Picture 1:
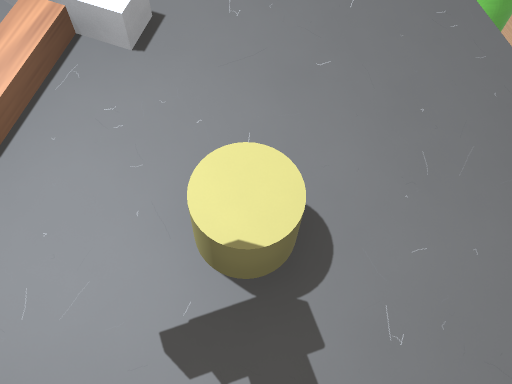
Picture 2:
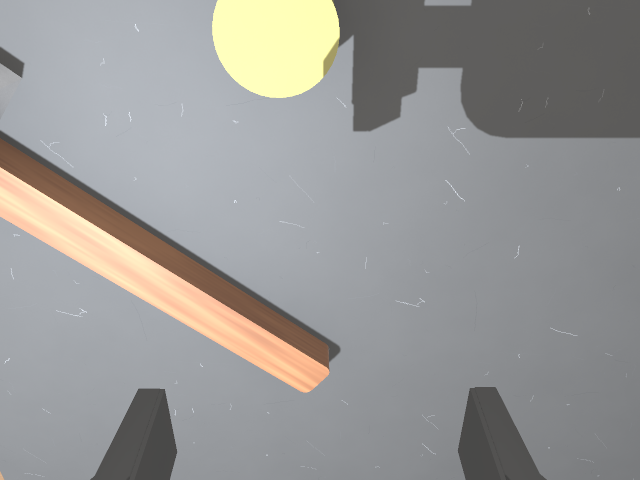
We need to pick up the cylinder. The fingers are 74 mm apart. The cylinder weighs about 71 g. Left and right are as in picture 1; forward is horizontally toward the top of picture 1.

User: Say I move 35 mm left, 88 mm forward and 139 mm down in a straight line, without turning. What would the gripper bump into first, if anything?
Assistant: Nothing
